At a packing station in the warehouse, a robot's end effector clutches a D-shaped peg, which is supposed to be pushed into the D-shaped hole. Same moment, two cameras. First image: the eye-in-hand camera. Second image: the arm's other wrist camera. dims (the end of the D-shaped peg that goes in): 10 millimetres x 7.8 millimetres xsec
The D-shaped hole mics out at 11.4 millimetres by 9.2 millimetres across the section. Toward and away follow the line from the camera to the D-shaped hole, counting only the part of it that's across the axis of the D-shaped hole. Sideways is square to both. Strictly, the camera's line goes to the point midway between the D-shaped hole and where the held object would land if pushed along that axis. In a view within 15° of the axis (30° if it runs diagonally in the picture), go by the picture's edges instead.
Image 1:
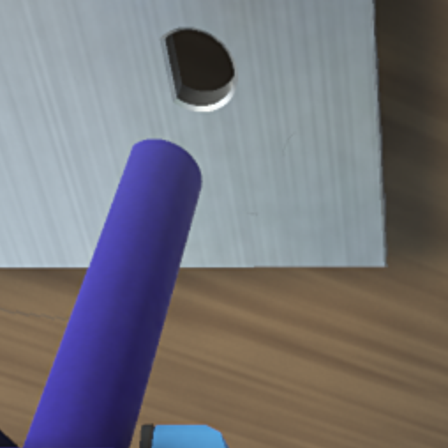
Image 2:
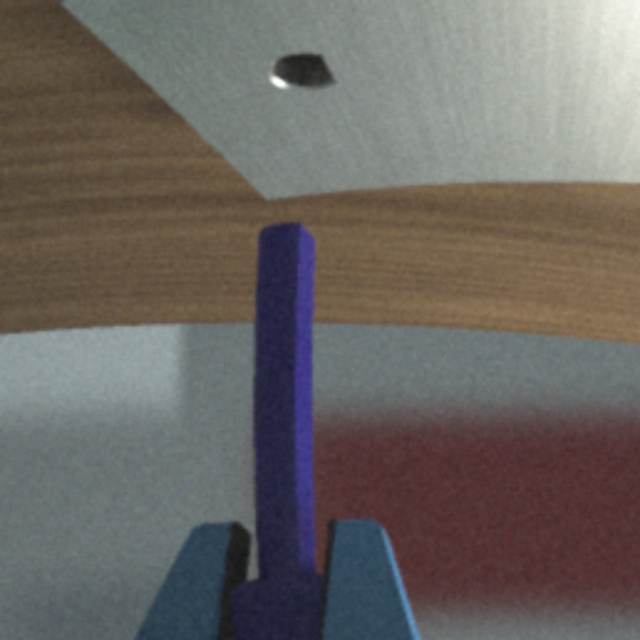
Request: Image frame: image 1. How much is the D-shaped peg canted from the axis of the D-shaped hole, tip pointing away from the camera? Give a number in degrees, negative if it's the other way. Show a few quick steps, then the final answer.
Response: Tip at [162, 175]
30 mm back along its center line: [112, 330]
If it were straight, that would be at [113, 326]
The difference has a component of 4.3 px away from the camera
At about 6.95 px/mm, that's 4.3 / 6.95 = 0.6 mm
Its rear end leans asin(0.6 / 30) = 1° that way, so its tip points toward the camera
Answer: -1
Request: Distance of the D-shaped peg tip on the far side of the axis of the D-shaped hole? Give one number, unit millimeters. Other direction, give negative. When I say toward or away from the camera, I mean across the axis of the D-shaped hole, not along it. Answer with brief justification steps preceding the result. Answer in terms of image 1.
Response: Image 1: tip at [162, 175], D-shaped hole at [194, 70]
Image 2: tip at [290, 233], D-shaped hole at [305, 72]
Let g be the gap along the axis, d the offset away from image 1's camera, and s the offset to the right in image 1
s ≈ 0.3 mm
In image 1 it looks 13.0 mm out along the axis: 0.48 g + 0.88 d = 13.0
In image 2 it looks 25.5 mm out along the axis: 0.85 g - 0.52 d - 0.07 s = 25.5
Solving: g = 29.3 mm, d = -1.2 mm
Answer: -1.2
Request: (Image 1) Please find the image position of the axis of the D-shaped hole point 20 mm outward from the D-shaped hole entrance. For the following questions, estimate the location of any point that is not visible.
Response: [170, 143]
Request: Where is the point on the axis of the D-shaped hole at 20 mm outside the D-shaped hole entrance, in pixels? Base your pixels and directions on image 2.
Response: [296, 177]
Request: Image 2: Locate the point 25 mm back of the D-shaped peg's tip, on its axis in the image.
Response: [286, 389]
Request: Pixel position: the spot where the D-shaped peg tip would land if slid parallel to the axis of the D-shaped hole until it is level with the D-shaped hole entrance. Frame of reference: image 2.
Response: [302, 75]
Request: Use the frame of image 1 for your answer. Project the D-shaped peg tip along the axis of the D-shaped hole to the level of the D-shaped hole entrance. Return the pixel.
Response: [198, 64]
